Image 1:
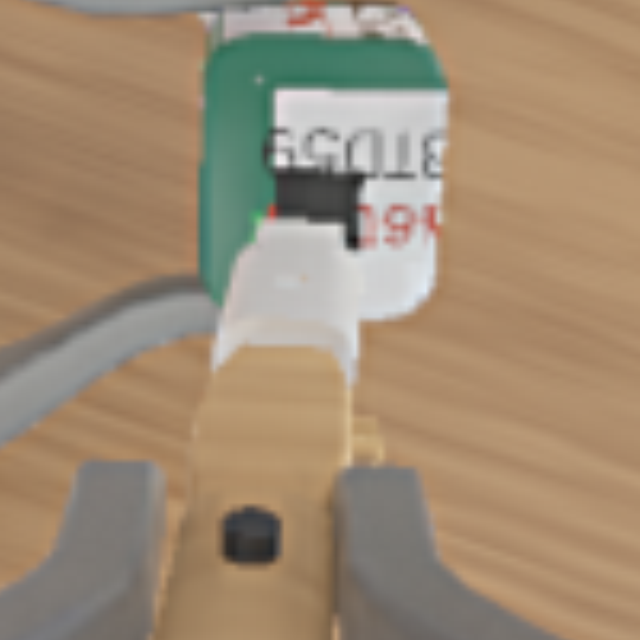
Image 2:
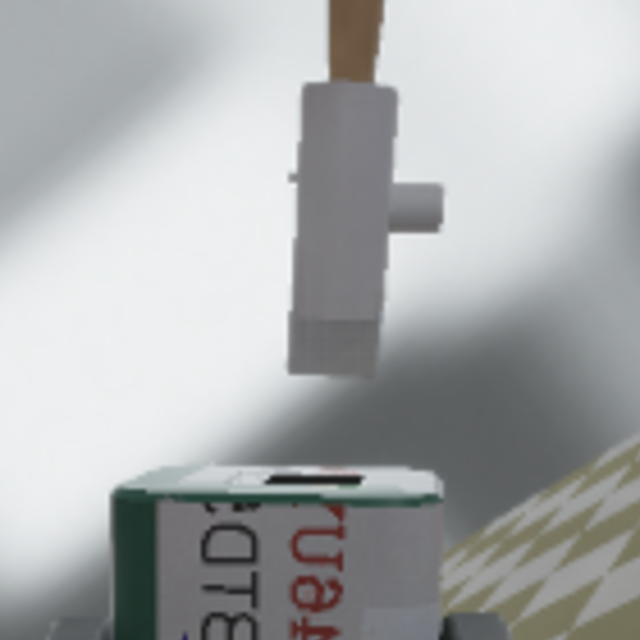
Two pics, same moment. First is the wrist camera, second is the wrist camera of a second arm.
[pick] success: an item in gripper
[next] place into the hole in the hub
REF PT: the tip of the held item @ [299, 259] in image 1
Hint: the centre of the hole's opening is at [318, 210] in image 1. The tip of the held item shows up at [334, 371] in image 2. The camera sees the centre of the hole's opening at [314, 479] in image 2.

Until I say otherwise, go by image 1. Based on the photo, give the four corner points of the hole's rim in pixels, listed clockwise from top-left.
[275, 167], [364, 168], [360, 252], [273, 251]
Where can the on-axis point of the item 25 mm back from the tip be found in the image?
[286, 350]
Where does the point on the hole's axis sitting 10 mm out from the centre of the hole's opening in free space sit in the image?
[322, 236]
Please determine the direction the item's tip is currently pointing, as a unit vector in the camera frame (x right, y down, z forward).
[0.08, -0.44, 0.90]
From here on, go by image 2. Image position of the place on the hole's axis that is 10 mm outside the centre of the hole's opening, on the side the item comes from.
[316, 388]
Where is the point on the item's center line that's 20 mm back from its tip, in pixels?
[346, 173]
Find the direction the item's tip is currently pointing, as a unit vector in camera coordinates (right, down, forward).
[-0.05, 0.96, 0.26]
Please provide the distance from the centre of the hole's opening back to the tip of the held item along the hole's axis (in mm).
11.8 mm
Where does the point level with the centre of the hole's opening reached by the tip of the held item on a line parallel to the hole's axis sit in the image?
[332, 482]
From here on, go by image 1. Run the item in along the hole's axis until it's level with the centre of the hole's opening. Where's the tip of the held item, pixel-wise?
[296, 227]
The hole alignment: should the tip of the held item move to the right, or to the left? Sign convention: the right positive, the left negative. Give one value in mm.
2.9
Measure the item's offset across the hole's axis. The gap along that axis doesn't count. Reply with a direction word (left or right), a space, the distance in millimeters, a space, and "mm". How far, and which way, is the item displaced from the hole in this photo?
left 2.9 mm
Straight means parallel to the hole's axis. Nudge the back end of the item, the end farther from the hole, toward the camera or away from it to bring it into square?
Toward the camera
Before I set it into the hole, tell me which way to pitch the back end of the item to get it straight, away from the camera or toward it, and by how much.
Toward the camera by 2°
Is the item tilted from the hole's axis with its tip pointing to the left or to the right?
Right
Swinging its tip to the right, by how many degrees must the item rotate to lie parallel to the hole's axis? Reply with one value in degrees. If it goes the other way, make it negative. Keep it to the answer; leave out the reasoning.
-5
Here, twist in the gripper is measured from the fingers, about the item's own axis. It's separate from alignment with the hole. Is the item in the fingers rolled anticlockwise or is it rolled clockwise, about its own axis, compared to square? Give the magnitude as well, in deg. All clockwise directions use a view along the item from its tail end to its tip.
0°
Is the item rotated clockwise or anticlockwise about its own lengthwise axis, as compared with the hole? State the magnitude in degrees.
0°
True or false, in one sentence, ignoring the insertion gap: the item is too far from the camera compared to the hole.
True, it is too far from the camera.
